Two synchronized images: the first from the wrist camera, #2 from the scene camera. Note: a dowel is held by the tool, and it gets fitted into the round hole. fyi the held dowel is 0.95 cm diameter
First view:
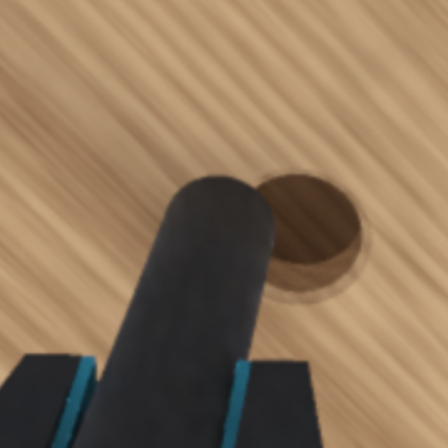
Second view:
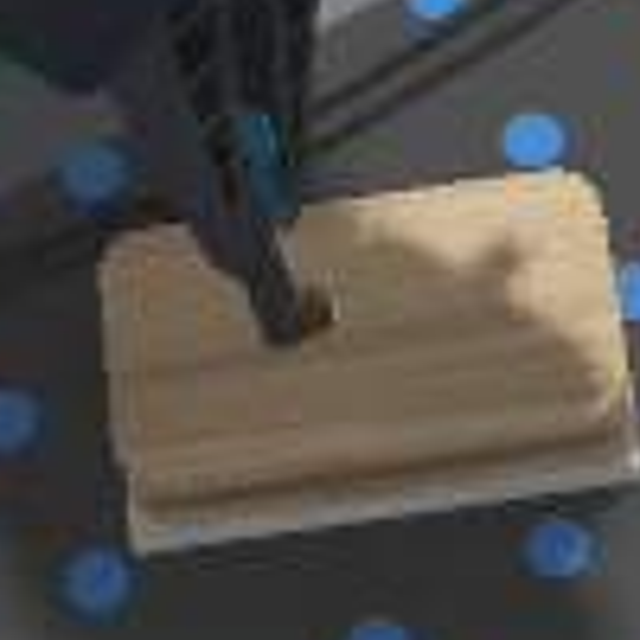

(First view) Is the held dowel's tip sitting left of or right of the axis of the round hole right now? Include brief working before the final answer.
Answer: Tip at x=219, y=228, round hole at x=297, y=238
Gap along the axis ≈ 0.5 mm
Pushed straight in, it lands at x=220, y=226
Its miss has a component of 78.0 px left
Scale that way ≈ 11.83 px/mm
Offset = 78.0 / 11.83 = 6.6 mm
=> left
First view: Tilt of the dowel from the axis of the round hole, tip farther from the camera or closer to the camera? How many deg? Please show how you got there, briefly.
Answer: Tip at x=219, y=228
30 mm back along its center line: x=175, y=374
If it were straight, that would be at x=175, y=400
The difference has a component of 25.3 px closer to the camera
At about 12.49 px/mm, that's 25.3 / 12.49 = 2.0 mm
Its back end leans asin(2.0 / 30) = 4° that way, so its tip points farther from the camera
=> farther, 4°
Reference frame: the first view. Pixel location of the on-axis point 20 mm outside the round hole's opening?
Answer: x=280, y=345
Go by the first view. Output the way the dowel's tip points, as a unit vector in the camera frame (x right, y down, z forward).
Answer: [0.01, -0.41, 0.91]
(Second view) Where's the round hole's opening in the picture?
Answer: x=306, y=311
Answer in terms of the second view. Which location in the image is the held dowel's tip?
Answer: x=283, y=330
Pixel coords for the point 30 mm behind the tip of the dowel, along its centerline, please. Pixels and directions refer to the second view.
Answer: x=255, y=249
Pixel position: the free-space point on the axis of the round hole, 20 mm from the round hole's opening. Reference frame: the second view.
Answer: x=293, y=260
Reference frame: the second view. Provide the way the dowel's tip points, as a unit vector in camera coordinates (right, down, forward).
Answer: [0.11, 0.45, 0.89]
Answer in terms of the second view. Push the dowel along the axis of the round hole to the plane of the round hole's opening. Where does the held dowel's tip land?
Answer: x=284, y=332
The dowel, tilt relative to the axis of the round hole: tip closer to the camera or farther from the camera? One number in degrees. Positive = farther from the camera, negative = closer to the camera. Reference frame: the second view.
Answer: -3
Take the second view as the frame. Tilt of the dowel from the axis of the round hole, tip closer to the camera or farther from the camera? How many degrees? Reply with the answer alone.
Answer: closer, 3°
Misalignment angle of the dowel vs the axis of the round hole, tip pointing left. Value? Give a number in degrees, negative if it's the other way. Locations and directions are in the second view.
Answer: -3
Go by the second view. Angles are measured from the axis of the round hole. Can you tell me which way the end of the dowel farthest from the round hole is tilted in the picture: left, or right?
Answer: Left
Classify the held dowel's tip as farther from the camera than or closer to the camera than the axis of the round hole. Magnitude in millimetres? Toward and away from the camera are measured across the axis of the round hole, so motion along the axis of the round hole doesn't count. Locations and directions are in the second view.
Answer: closer, 3.5 mm
